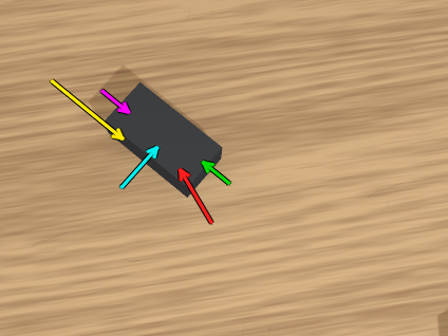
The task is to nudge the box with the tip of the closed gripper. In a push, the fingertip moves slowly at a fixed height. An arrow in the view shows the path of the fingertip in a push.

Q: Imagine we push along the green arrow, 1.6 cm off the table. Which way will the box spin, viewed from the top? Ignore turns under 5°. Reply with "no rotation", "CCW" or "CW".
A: no rotation
